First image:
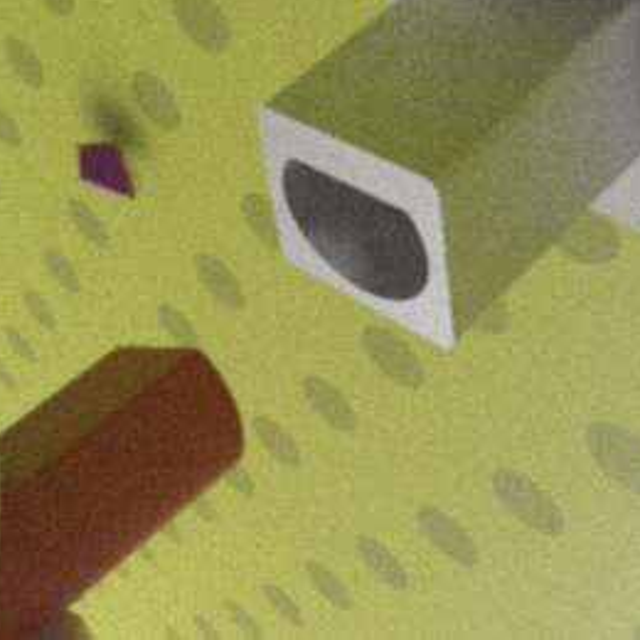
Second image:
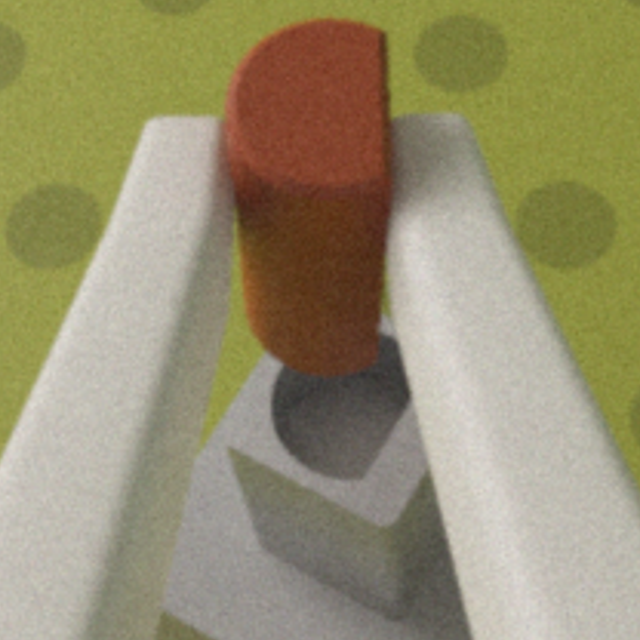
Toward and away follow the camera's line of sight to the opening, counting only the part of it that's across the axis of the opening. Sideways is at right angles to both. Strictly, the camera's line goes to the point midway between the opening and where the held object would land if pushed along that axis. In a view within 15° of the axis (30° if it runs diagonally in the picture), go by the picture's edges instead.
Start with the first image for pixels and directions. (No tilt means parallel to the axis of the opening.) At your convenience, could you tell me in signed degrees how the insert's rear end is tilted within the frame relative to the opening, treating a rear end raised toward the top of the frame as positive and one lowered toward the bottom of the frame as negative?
+3°
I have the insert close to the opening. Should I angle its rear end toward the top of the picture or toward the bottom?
Bottom
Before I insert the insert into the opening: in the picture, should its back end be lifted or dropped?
Dropped
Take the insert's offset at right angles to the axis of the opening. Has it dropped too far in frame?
Yes
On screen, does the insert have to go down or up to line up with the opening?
Up
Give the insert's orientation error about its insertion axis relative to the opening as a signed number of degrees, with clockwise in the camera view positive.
-31°
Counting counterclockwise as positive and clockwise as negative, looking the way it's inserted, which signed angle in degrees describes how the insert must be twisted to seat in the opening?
-31°
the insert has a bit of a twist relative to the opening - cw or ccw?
ccw
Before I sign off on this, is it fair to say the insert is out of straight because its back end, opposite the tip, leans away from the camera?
No
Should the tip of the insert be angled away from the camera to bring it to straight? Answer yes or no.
no
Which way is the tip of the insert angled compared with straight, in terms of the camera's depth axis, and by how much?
Away from the camera, 4°
